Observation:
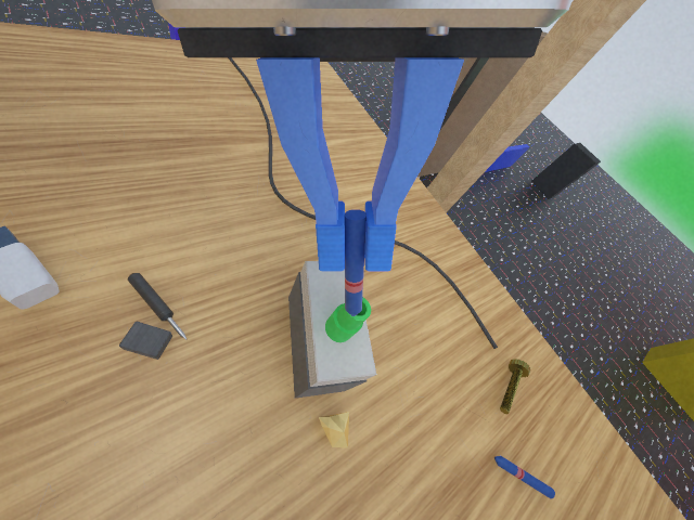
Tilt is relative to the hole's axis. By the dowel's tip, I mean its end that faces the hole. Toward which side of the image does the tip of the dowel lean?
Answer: Right
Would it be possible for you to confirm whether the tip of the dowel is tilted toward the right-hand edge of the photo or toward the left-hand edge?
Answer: It is tilted toward the right-hand edge.
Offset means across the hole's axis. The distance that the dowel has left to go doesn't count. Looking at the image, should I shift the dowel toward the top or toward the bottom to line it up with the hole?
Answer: Shift it toward the top of the image.
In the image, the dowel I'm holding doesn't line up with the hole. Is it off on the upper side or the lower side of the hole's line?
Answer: lower
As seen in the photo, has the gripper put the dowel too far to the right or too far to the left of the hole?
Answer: It has put it too far to the left.
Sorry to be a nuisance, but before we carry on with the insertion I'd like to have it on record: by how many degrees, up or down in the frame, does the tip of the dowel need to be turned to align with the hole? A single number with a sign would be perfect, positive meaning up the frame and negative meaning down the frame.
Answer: +19°
